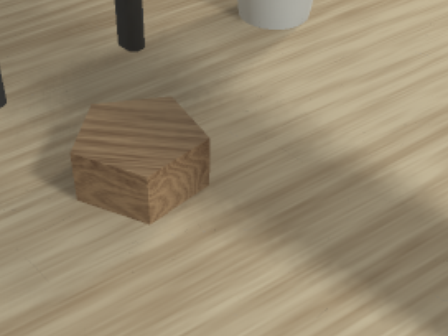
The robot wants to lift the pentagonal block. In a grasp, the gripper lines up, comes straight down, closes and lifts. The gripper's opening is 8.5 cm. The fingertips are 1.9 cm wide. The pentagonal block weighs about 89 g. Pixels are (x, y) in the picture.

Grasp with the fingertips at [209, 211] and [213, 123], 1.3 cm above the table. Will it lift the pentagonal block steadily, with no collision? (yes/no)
no
